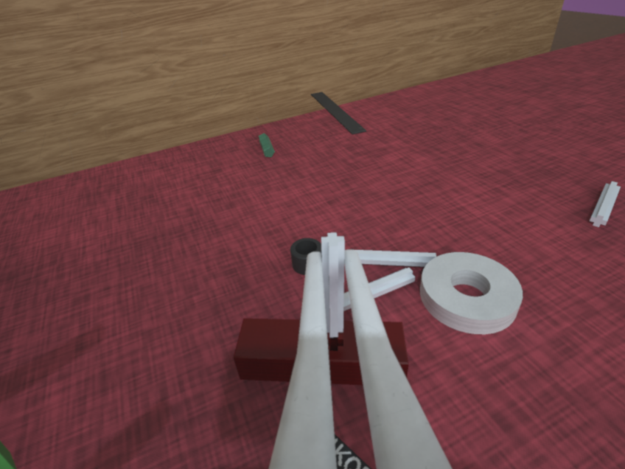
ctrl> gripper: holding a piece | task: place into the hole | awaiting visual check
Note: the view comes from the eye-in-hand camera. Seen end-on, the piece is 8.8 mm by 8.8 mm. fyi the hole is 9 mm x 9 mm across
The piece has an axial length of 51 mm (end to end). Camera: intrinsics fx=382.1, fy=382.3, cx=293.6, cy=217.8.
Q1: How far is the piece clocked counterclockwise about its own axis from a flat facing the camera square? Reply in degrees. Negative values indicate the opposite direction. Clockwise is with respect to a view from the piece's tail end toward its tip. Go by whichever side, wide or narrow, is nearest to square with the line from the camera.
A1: 4
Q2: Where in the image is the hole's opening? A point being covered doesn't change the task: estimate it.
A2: (333, 342)
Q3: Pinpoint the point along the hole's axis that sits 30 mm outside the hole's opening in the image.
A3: (331, 299)
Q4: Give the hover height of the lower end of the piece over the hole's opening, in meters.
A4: 0.010 m
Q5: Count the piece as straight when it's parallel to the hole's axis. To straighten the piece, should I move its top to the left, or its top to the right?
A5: Top to the left
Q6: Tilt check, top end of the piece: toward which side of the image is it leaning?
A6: Right
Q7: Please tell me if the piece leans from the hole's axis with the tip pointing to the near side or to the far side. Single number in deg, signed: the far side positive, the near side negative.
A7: -4
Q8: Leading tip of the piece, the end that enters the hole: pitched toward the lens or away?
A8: Toward the lens
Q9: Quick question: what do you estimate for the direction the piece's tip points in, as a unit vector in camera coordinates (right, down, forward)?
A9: [0.06, 0.84, 0.54]
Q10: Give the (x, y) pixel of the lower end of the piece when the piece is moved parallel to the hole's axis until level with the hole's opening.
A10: (333, 342)
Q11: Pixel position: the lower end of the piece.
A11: (333, 329)
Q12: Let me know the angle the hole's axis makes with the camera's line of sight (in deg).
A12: 36°
